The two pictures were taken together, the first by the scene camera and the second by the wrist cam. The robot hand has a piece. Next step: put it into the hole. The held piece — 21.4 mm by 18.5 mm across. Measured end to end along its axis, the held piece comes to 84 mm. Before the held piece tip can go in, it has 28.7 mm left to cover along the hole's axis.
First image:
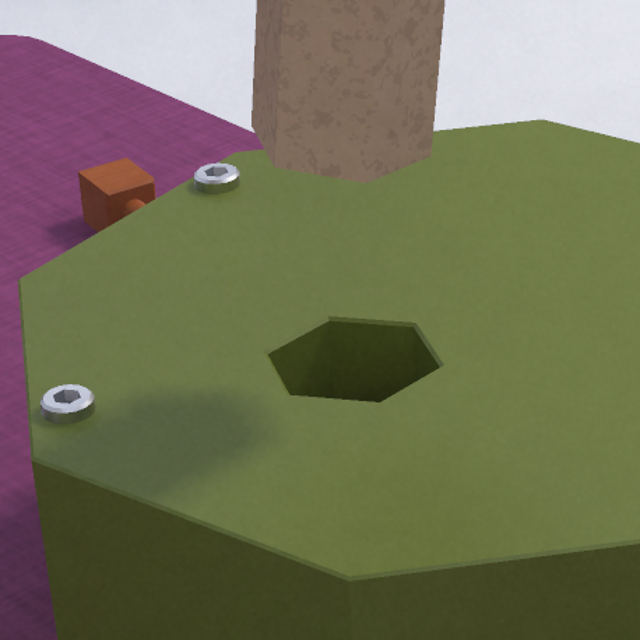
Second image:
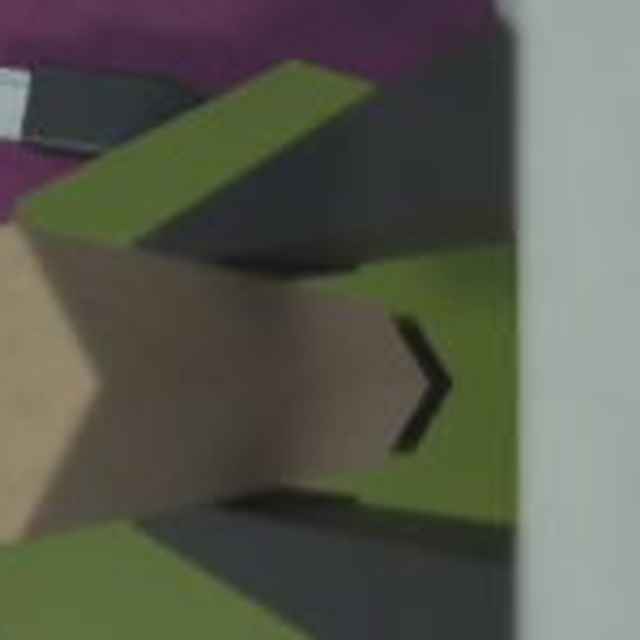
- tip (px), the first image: (340, 140)
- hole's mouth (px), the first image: (353, 357)
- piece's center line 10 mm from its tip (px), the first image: (346, 60)
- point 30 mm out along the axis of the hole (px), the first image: (340, 130)
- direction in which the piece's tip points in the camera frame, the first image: [-0.07, 0.82, 0.57]
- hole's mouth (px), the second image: (371, 383)
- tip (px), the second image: (335, 384)
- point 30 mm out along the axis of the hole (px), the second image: (333, 383)
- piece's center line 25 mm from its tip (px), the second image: (264, 384)
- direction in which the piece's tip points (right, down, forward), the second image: [0.48, 0.00, 0.88]
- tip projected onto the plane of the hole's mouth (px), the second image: (371, 384)
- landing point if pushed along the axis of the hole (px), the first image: (352, 357)
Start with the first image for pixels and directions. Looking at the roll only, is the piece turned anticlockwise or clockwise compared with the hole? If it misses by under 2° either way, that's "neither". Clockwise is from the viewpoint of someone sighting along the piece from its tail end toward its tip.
neither
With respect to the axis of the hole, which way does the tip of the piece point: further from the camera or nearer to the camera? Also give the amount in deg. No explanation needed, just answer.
2° further
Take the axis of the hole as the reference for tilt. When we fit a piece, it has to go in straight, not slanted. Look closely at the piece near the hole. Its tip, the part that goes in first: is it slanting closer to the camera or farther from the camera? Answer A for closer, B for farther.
B
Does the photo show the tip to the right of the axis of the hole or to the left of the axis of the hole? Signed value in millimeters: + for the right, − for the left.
0
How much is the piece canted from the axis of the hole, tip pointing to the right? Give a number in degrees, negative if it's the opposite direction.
-6
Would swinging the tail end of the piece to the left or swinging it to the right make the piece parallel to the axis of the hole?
left
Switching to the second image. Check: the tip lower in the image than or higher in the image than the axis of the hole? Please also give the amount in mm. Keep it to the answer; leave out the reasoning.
0 mm
